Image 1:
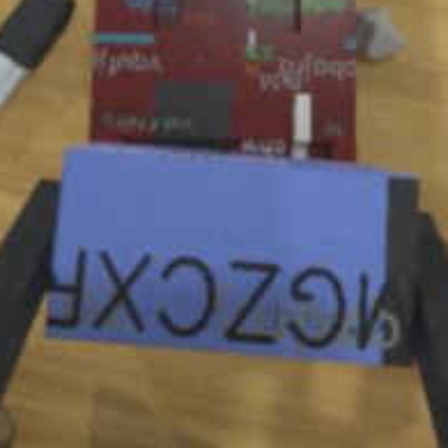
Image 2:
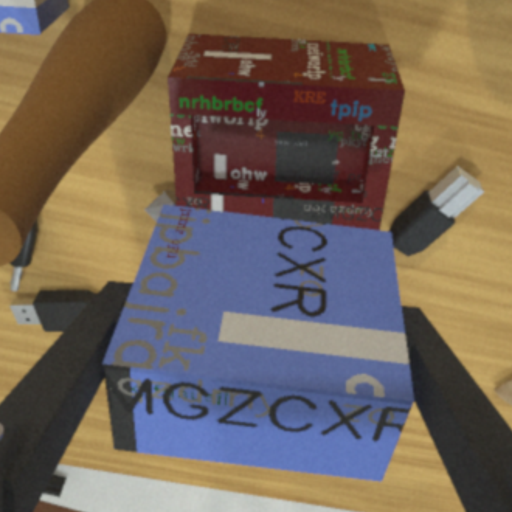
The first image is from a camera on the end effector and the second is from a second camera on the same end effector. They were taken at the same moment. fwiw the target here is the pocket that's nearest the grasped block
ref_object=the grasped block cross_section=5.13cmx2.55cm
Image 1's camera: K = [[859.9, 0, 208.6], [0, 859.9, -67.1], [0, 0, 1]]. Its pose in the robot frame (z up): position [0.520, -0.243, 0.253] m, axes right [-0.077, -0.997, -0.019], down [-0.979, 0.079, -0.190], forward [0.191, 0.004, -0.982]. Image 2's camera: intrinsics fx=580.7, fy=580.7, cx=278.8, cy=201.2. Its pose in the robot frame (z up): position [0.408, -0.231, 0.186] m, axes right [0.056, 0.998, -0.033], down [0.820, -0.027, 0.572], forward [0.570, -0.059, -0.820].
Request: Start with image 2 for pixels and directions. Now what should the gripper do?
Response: Twist the grasped block 3° counterclockwise, as seen from its back end. Then guide it straight in.
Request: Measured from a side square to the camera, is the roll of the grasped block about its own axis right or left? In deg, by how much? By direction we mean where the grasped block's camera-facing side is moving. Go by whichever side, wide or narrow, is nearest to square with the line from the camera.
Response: 0°
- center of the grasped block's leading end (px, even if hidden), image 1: (225, 221)
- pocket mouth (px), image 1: (223, 196)
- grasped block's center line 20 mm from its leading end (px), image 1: (229, 234)
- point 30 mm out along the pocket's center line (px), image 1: (222, 212)
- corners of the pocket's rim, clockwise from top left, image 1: (116, 135), (332, 141), (332, 258), (111, 252)
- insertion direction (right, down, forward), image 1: [0.02, 0.19, 0.98]
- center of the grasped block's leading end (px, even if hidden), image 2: (272, 258)
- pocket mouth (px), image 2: (280, 161)
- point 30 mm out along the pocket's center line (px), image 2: (276, 221)
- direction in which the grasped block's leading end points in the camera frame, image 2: [0.07, -0.59, 0.80]
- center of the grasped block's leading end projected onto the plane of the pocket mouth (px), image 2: (278, 161)
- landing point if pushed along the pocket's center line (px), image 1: (225, 195)
